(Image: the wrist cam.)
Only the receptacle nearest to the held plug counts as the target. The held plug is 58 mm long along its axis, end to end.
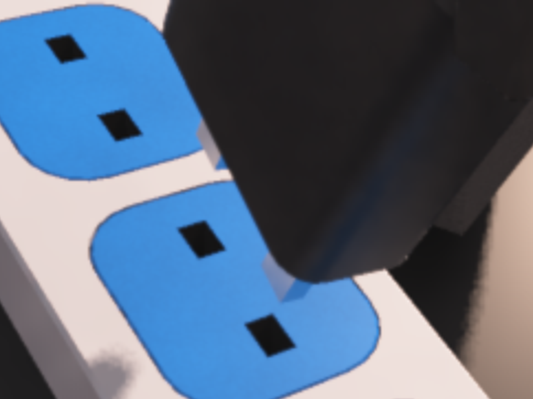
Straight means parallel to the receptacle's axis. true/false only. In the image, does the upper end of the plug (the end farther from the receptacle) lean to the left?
false
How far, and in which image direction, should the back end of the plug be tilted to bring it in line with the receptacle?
16° to the left
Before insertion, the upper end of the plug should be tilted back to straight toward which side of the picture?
Left
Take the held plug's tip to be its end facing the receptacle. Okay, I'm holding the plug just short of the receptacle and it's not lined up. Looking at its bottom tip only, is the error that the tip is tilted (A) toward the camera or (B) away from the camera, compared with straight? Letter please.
B
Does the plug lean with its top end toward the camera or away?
toward
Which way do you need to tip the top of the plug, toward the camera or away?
away
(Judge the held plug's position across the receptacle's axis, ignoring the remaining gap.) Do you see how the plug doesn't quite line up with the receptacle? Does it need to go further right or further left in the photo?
It needs to go further left.
